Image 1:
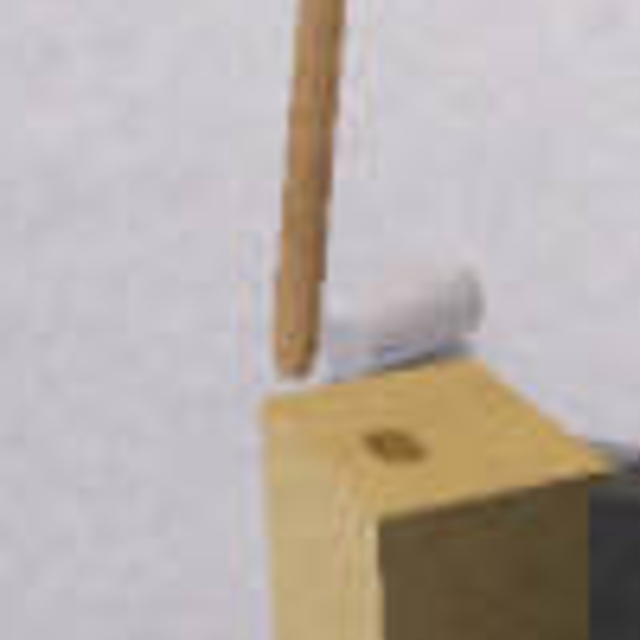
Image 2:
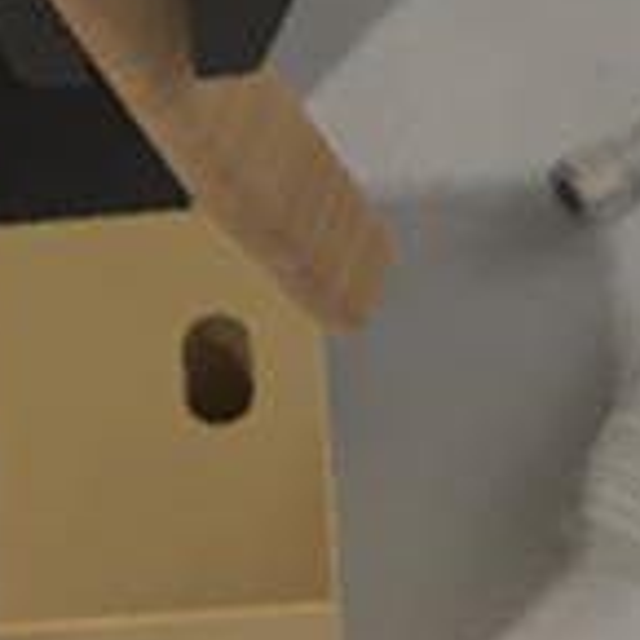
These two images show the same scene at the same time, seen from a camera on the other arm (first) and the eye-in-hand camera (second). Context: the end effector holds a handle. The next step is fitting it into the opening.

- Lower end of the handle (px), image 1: [293, 380]
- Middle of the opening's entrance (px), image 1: [395, 446]
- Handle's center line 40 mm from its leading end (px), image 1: [318, 51]
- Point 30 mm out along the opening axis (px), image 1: [387, 219]
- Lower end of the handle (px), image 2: [363, 289]
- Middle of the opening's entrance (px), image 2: [218, 369]
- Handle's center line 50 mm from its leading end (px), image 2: [212, 109]
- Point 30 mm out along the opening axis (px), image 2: [194, 197]
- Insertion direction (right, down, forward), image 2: [0.11, 0.27, 0.96]
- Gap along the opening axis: 11.8 mm
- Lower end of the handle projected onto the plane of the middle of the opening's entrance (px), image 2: [363, 352]
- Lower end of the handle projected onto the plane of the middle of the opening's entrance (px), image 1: [298, 468]

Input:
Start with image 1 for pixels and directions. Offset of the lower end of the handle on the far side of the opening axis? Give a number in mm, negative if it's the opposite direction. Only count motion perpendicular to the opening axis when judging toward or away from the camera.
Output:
-5.2

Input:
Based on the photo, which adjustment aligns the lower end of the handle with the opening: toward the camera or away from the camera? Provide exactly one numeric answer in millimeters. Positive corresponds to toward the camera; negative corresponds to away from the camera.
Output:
-5.2

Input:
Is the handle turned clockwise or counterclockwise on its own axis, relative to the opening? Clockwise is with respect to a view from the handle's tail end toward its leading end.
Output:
Clockwise

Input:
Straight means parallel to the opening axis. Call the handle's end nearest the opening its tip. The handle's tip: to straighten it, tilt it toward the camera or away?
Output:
Away, by 17°.

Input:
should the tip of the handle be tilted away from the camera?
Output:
yes
